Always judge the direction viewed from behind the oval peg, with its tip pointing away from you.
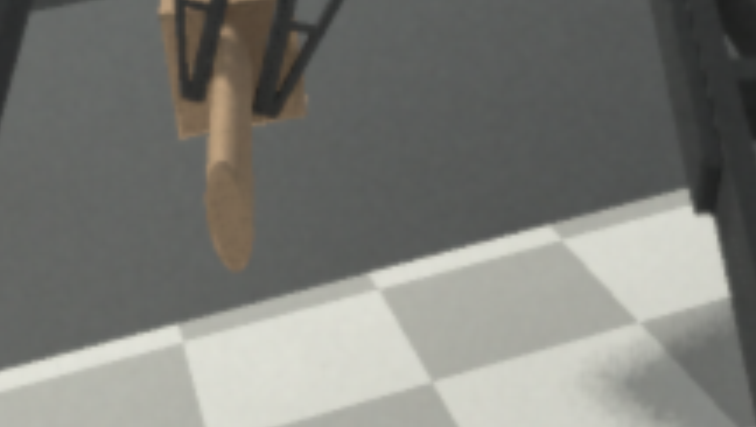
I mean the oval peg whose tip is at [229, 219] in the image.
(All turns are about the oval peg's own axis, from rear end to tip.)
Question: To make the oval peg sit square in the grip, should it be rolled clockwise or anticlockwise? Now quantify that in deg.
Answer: anticlockwise, 23°
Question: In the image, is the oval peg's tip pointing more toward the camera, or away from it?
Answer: toward
